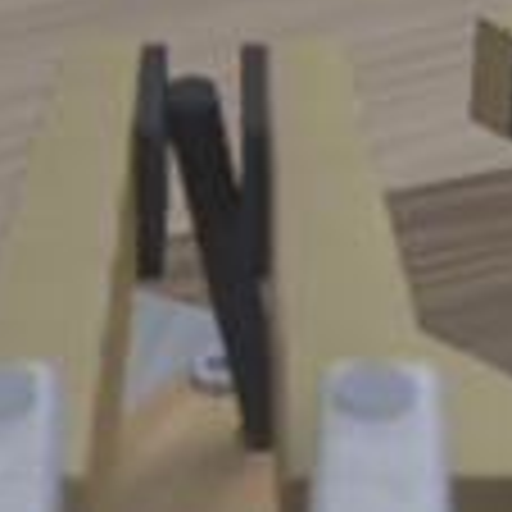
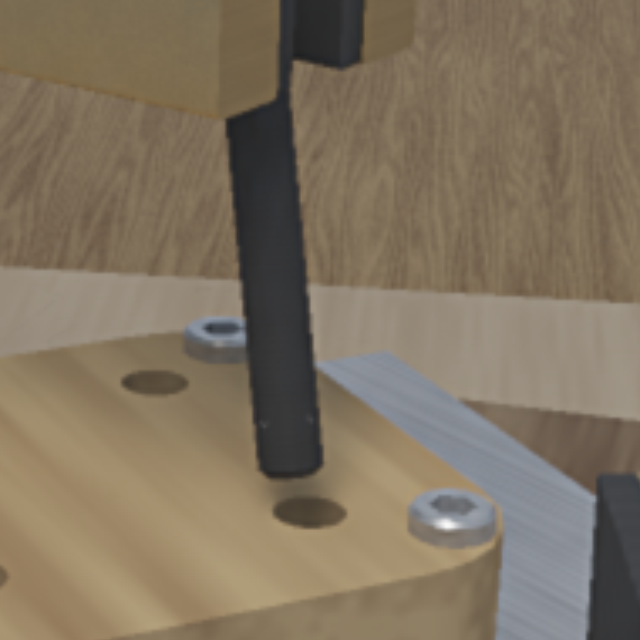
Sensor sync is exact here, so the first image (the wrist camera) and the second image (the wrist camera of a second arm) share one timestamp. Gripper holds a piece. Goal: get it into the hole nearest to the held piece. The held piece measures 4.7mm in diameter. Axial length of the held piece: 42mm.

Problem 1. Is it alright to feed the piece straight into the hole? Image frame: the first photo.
Not yet. Swing the piece's rear end 9° to the right and 16° away from the viewer, pivoting on its bottom. Shift the piece 1.3 mm away from the viewer. Then slide it straight in.
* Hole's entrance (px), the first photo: (260, 435)
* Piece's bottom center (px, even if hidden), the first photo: (265, 421)
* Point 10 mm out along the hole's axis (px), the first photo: (261, 348)
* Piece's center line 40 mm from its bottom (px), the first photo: (192, 109)
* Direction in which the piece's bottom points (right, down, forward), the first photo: [0.16, 0.76, 0.63]
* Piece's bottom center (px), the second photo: (291, 475)
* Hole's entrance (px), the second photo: (309, 512)
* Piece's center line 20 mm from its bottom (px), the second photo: (265, 193)
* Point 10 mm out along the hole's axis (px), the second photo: (315, 382)
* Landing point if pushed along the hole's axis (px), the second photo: (290, 509)
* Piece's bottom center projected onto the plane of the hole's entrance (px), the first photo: (265, 444)
